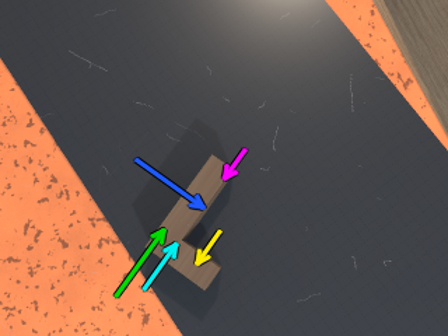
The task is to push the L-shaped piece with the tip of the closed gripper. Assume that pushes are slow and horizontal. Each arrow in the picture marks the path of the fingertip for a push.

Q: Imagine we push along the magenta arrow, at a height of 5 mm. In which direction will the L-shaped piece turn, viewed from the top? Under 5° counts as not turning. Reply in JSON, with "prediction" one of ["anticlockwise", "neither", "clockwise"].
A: {"prediction": "neither"}
